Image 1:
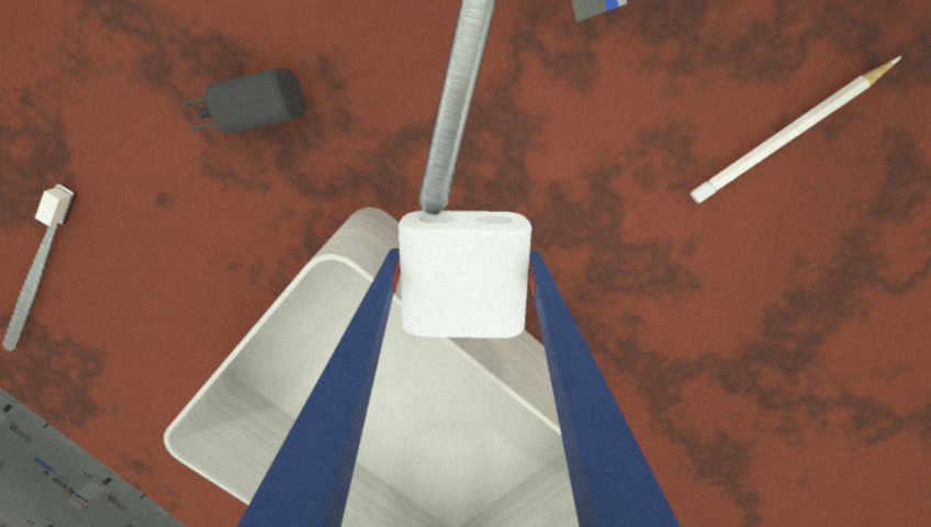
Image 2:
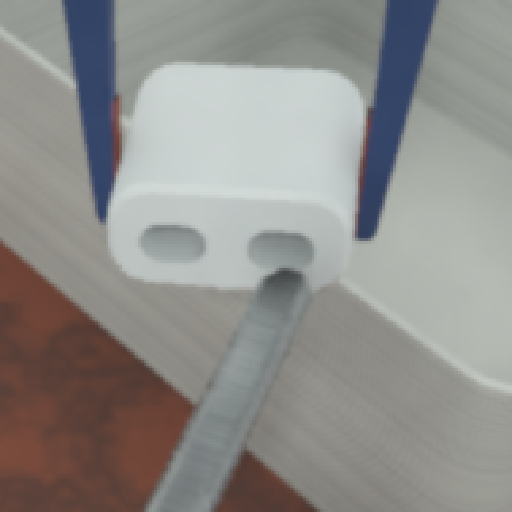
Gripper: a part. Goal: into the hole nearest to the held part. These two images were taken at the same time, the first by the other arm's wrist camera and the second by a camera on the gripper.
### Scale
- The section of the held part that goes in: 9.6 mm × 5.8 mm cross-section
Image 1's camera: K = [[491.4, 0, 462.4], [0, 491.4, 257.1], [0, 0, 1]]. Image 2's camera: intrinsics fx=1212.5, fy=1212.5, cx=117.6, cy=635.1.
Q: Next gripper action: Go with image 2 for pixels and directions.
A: Tilt the part's tail end 13.0 degrees right, pivoting on its leading end. Twist it 3.7 degrees counterclockwise, as seen from its tail end. Shift the part 2 mm left and 5 mm closer to the camera. Then slide it straight in.
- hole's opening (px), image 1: (436, 218)
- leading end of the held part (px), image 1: (430, 211)
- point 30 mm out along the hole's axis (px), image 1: (435, 120)
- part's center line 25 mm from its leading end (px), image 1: (448, 134)
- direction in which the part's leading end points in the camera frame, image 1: [-0.24, 0.89, 0.38]
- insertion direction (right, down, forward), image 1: [-0.01, 0.92, 0.40]
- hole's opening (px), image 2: (280, 251)
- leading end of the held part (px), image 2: (292, 278)
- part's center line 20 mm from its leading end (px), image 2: (254, 355)
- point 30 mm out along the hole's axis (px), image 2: (264, 376)
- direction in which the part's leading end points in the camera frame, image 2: [0.37, -0.77, 0.51]
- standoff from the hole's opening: 1 mm
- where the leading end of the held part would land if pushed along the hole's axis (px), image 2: (292, 275)
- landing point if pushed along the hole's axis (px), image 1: (430, 214)
